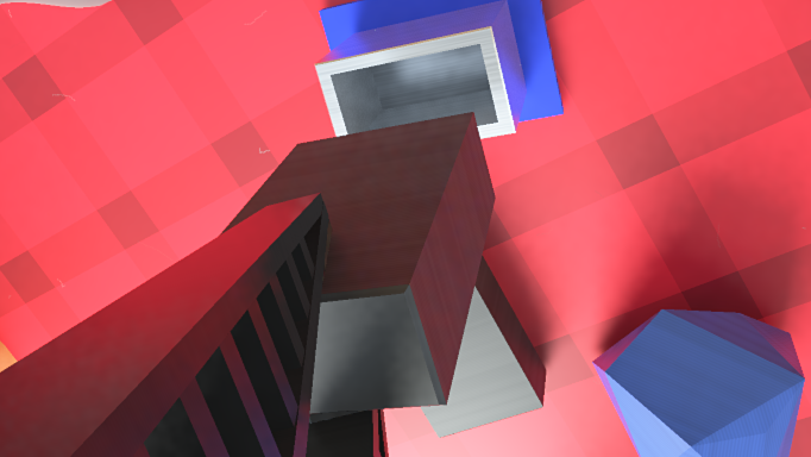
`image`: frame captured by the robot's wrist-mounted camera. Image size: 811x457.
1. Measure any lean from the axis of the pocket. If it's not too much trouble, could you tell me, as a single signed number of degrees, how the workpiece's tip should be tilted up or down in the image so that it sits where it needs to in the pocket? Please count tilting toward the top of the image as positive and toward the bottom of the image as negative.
-3°
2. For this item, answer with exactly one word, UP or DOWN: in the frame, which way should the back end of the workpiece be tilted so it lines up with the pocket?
UP
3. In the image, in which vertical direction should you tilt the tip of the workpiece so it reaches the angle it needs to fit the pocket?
Down
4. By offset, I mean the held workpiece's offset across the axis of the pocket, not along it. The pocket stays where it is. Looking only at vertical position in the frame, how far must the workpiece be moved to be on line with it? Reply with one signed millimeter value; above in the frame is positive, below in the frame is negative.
+3.0 mm
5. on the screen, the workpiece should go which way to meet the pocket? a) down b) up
b
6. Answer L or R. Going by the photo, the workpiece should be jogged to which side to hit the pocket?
L
